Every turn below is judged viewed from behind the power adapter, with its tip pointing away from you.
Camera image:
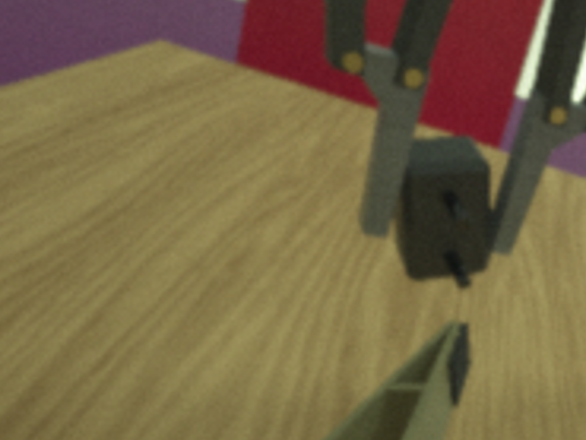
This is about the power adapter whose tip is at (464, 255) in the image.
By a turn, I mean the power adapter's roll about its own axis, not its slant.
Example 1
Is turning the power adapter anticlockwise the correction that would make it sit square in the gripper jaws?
yes
